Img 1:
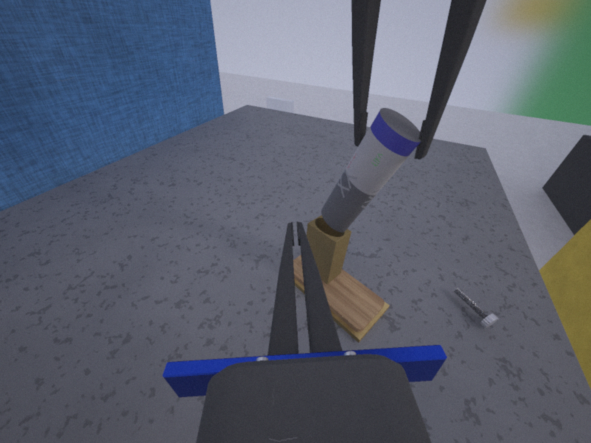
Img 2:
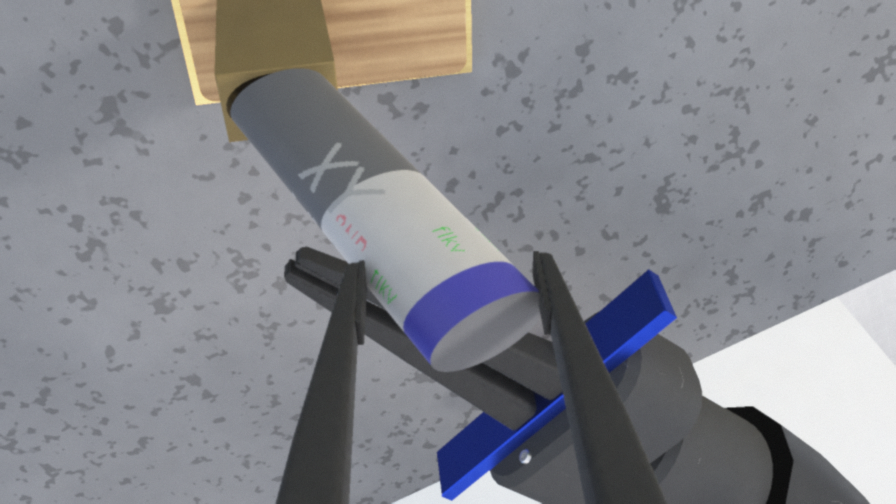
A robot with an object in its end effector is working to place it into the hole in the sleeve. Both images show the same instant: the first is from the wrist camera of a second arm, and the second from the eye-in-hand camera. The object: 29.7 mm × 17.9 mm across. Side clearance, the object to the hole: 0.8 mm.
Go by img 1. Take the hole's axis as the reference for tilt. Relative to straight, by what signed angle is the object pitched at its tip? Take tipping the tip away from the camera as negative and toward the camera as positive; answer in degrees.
-17°
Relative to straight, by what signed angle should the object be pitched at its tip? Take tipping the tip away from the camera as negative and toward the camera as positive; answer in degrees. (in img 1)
+17°
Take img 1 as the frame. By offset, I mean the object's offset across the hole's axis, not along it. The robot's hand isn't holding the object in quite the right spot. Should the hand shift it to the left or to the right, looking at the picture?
It should shift it to the left.
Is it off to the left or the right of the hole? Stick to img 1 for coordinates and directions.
right
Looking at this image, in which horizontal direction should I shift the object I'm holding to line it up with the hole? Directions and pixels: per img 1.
To the left.
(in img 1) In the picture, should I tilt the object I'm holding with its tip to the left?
No
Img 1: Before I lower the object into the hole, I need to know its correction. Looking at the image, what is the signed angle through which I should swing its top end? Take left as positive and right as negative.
15°
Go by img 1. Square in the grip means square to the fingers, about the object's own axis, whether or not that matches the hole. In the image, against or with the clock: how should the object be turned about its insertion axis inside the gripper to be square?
against the clock
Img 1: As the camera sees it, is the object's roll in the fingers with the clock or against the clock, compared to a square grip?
with the clock
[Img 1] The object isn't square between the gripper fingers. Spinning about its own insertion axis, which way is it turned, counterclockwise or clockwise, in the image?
clockwise
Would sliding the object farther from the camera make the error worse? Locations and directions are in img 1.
Yes
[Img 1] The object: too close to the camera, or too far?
Too far
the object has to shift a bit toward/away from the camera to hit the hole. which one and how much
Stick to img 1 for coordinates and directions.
toward, 3.8 mm
